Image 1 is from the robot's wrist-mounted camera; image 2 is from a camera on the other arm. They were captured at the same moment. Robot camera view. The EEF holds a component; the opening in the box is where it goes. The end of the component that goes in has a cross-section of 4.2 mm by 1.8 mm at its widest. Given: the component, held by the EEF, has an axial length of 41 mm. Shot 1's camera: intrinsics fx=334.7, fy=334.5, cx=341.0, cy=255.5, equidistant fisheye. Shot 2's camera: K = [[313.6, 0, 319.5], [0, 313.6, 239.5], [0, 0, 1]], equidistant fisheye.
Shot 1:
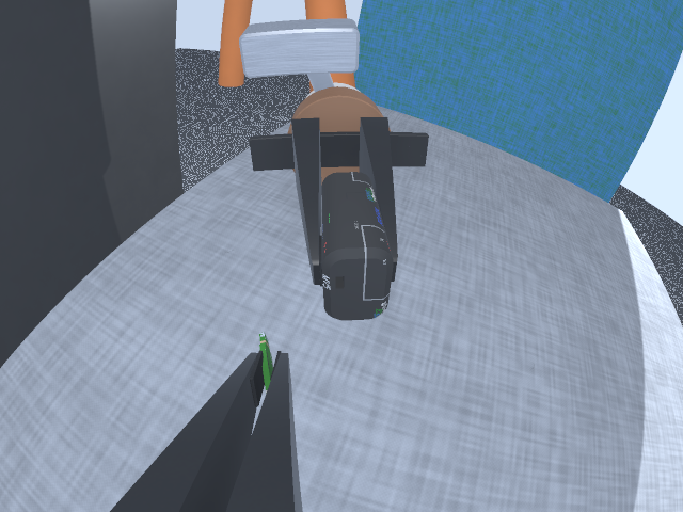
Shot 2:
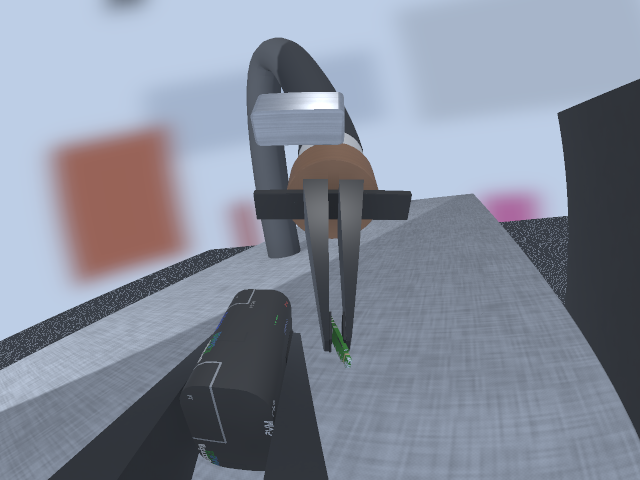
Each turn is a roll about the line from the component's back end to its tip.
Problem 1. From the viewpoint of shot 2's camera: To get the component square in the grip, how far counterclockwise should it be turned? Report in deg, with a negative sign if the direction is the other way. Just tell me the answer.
10
